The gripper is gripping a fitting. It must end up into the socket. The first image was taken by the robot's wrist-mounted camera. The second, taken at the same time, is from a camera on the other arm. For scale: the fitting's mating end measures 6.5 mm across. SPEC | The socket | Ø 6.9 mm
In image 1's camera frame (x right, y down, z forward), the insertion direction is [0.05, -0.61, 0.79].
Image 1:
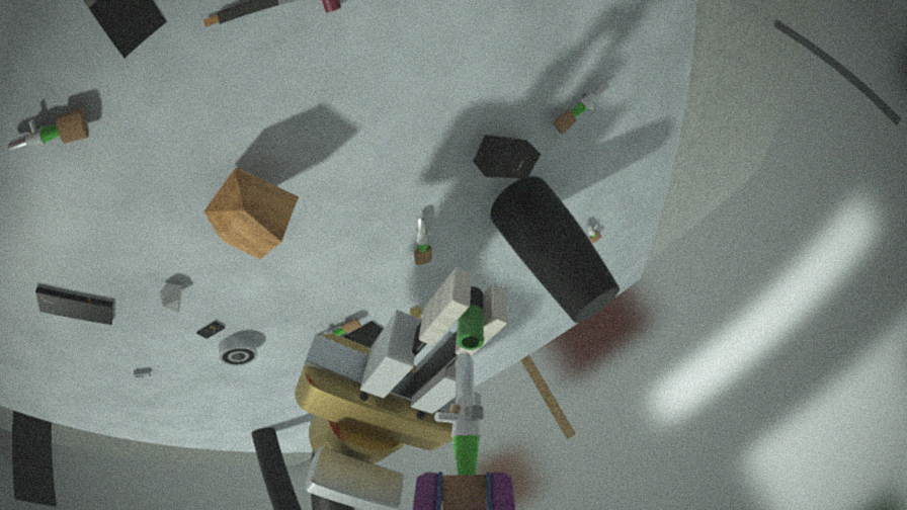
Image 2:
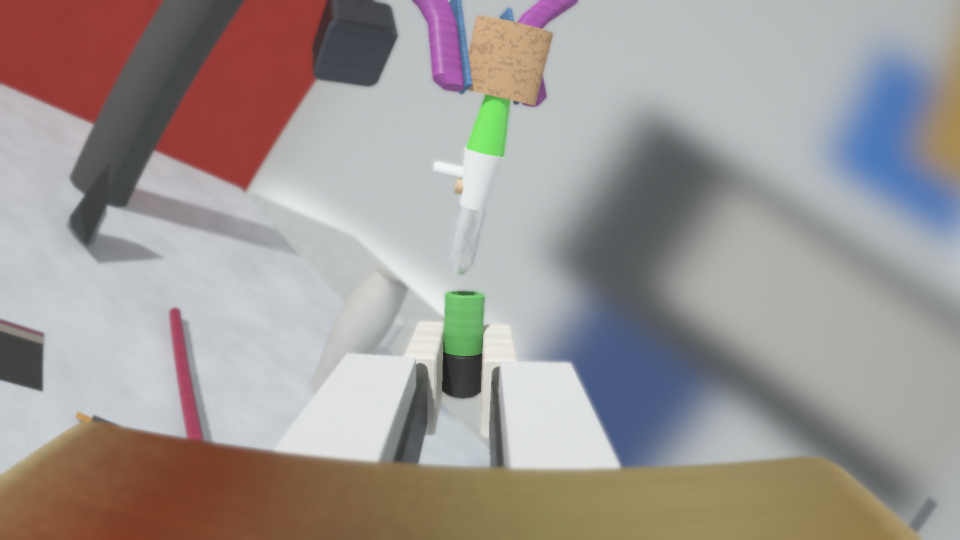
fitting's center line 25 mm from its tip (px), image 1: [465, 422]
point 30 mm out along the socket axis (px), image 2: [469, 172]
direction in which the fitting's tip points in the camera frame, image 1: [-0.01, -0.80, 0.60]
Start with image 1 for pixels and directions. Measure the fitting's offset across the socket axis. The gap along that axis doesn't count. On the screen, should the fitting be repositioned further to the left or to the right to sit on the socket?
It should be repositioned further to the right.
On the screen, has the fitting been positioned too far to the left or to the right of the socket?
It has been positioned too far to the left.
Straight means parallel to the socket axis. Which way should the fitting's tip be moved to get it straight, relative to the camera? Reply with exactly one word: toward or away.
away
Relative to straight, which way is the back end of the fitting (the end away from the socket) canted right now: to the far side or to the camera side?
Far side
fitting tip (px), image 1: [464, 354]
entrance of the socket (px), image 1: [470, 342]
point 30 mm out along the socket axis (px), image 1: [469, 414]
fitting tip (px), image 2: [458, 271]
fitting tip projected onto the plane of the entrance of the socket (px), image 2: [457, 293]
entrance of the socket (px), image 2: [464, 293]
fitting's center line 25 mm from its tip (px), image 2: [480, 173]
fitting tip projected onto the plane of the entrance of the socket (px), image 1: [464, 342]
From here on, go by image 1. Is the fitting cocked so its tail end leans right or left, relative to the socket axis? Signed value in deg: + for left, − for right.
-3
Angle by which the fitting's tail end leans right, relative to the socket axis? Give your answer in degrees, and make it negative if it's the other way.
3
